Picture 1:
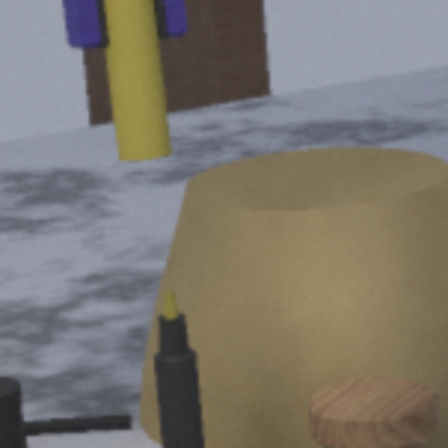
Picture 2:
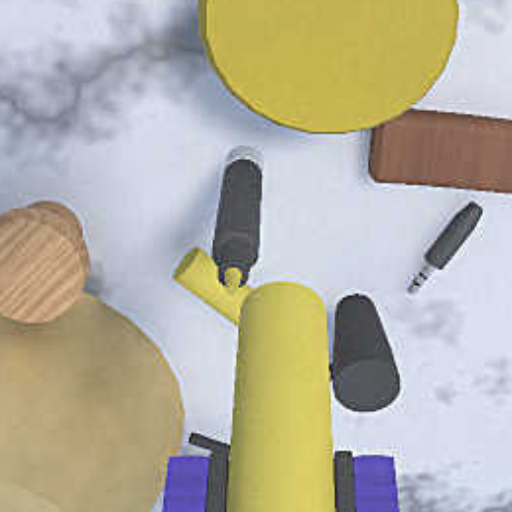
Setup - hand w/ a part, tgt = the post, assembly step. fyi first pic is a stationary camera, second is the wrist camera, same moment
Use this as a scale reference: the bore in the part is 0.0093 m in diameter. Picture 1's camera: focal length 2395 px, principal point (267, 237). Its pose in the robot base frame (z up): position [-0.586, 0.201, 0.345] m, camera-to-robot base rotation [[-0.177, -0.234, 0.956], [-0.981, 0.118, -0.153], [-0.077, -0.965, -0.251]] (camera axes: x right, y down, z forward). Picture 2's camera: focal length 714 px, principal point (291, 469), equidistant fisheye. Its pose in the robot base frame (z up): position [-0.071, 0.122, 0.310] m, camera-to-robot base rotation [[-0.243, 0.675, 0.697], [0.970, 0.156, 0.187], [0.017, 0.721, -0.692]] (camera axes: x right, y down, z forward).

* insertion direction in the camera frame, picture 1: [0.08, 0.96, 0.25]
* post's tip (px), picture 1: (169, 291)
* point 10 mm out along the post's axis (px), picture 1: (165, 255)
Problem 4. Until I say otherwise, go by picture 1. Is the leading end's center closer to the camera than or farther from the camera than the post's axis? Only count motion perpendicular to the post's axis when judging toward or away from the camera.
closer
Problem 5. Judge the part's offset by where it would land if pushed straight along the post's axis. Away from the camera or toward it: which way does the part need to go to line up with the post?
away
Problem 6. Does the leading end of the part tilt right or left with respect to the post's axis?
right
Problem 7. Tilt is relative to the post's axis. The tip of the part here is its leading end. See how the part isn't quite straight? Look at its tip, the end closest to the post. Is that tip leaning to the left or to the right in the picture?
Right
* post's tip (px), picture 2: (231, 290)
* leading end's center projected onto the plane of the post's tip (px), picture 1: (160, 318)
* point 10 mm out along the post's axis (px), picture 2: (229, 316)
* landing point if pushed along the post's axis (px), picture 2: (281, 201)
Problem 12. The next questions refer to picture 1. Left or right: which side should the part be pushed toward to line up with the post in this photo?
right
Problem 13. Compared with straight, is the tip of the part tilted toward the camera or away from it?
The tip is tilted 8° toward the camera.
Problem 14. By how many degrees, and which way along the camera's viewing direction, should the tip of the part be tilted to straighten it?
8° away from the camera
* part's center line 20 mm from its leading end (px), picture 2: (281, 412)
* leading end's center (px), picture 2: (283, 313)
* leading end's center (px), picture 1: (145, 158)
